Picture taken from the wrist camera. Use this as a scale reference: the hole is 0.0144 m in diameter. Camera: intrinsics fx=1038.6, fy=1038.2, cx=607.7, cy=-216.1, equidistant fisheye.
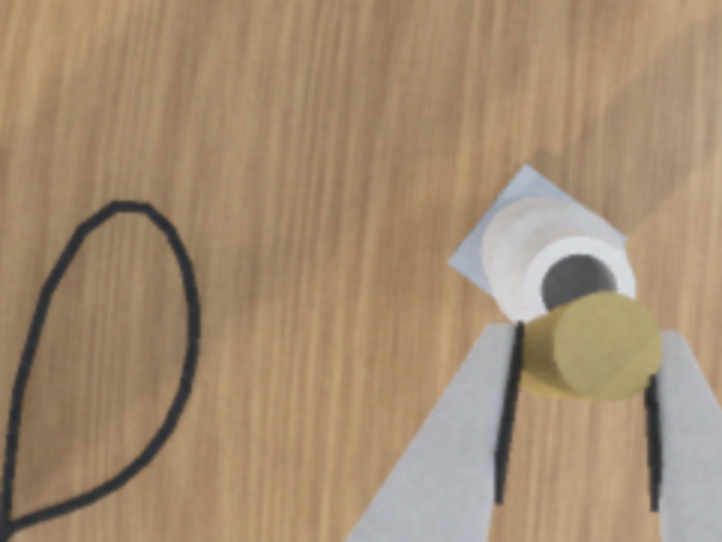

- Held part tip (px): (546, 356)
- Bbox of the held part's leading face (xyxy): [506, 317, 586, 396]
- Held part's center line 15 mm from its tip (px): (578, 351)
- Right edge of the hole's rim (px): (617, 290)
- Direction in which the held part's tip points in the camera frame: [-0.34, 0.54, 0.77]
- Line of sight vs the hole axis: 10 degrees
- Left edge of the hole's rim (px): (540, 291)
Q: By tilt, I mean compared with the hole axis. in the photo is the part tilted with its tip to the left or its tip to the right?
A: left
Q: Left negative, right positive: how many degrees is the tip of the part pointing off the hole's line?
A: -11°
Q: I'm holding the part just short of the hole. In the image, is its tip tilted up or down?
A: Down
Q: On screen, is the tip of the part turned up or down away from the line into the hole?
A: down
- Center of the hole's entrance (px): (579, 290)
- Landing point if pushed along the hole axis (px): (527, 320)
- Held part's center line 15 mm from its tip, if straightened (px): (557, 375)
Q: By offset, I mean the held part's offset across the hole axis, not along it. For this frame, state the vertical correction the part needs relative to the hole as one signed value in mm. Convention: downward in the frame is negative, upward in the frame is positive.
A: +5.8 mm
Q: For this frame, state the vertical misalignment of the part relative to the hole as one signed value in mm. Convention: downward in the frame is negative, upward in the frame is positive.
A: -5.8 mm
